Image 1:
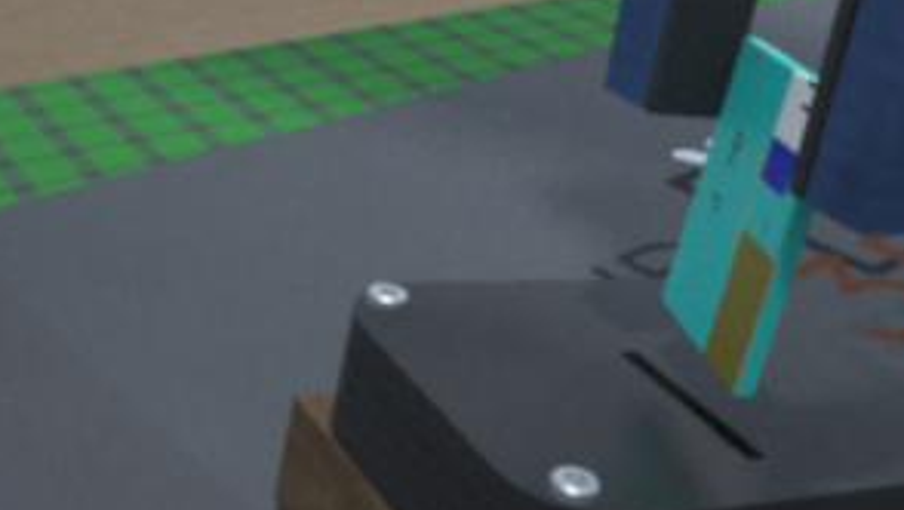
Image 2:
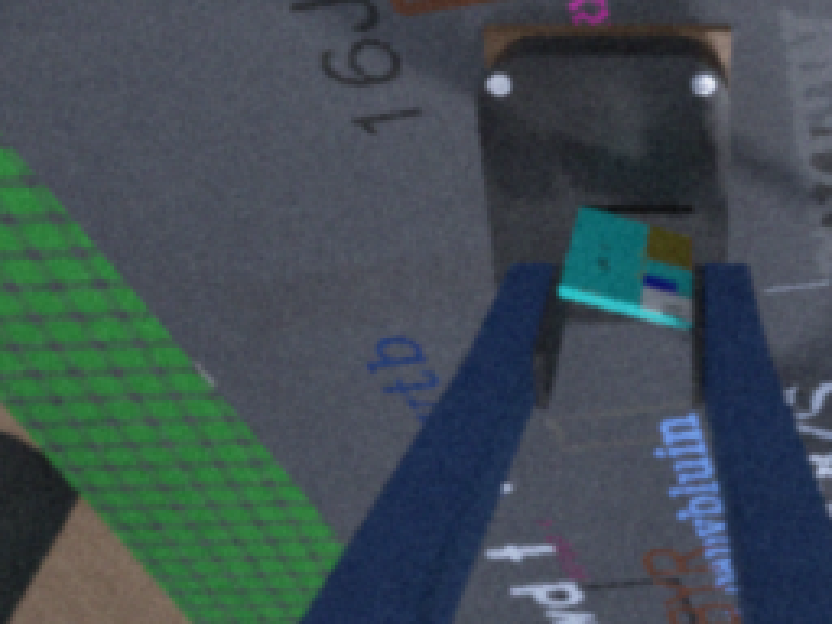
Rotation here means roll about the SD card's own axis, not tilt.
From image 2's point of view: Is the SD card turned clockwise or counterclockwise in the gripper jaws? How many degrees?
18 degrees clockwise

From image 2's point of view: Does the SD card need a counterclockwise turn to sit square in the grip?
yes

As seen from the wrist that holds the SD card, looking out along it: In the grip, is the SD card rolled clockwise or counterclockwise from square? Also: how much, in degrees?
18 degrees clockwise
